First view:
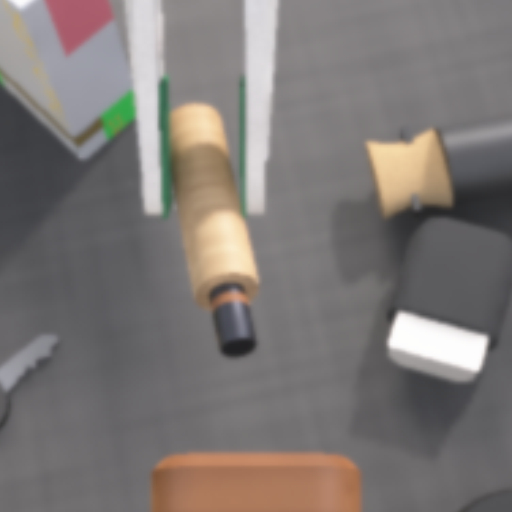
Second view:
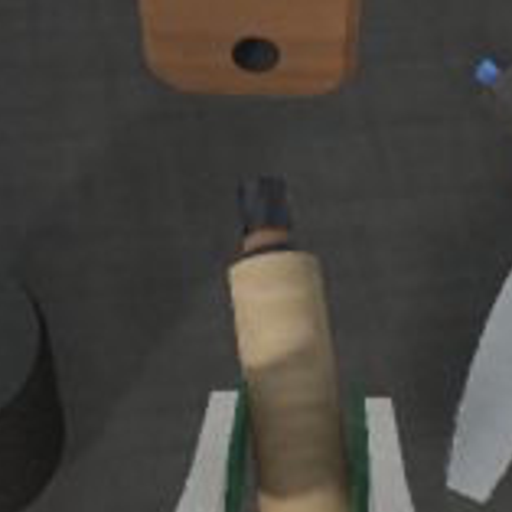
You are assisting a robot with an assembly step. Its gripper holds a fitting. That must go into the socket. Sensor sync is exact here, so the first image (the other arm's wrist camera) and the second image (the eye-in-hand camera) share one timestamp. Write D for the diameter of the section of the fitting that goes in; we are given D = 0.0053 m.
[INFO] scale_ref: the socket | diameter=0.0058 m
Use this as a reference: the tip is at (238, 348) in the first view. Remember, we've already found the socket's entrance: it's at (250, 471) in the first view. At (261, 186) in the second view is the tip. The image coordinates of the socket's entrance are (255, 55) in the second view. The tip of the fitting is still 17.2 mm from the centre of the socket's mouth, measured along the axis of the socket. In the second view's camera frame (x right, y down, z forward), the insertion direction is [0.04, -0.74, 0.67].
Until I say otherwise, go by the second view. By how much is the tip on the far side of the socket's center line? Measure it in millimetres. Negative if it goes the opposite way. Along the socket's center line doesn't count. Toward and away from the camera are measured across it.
3.0
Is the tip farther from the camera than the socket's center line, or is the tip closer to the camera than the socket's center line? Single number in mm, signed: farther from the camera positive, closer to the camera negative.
3.0
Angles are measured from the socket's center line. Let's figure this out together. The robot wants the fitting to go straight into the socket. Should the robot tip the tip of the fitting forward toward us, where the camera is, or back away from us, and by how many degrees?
Back away from us, 17 degrees.
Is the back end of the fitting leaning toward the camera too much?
No
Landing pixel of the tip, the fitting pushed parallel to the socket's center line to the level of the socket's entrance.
(270, 74)
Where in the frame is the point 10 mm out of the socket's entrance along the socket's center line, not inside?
(250, 118)
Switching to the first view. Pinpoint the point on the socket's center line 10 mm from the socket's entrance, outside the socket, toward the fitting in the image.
(250, 395)
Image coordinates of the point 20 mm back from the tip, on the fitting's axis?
(214, 233)
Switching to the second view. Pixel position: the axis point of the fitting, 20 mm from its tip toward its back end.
(287, 366)
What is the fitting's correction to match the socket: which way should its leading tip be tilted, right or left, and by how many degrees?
Right, 12 degrees
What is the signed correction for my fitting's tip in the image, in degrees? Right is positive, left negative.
12°
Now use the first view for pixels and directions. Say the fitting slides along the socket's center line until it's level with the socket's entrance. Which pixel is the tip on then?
(238, 474)
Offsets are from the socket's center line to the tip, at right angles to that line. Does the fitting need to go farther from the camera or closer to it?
Closer to the camera, by 3.1 mm.
